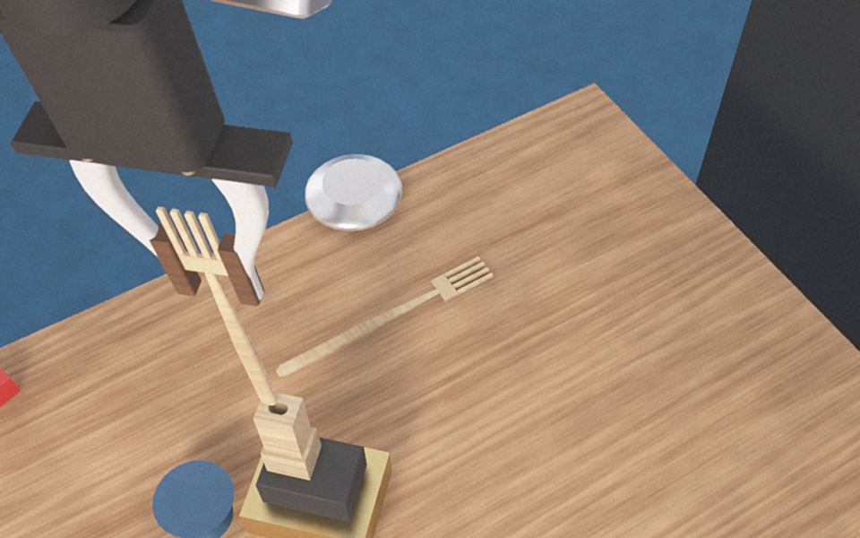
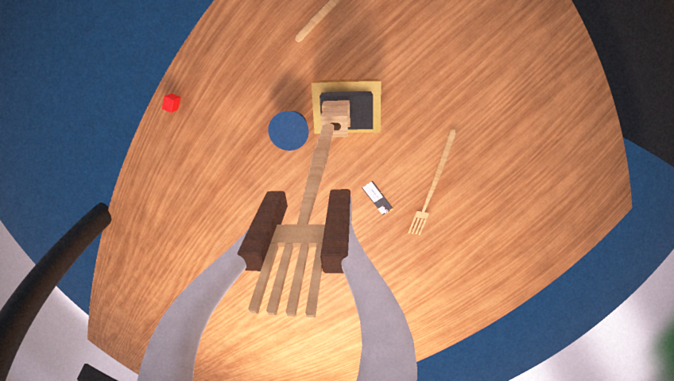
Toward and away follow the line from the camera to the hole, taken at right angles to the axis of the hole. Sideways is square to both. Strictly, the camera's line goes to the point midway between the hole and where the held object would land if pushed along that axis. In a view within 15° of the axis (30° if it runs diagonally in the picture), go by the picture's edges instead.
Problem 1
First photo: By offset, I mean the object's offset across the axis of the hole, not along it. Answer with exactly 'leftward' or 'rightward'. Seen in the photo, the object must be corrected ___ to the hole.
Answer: rightward
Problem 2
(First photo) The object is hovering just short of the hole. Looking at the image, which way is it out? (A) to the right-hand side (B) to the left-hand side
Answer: B
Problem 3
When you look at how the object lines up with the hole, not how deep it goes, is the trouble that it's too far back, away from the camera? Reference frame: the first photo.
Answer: Yes
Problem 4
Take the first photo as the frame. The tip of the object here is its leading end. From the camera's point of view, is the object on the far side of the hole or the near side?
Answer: The far side
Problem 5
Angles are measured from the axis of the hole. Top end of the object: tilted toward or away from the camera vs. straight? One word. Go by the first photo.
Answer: toward
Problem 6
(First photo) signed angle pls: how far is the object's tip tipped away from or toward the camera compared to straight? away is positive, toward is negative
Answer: +1.5°
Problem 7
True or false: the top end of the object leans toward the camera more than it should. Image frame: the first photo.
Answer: True
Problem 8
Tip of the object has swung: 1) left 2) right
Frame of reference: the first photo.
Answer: 2
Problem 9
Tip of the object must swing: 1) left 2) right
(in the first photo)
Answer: 1
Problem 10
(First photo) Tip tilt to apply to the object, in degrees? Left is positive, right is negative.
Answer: +2.9°
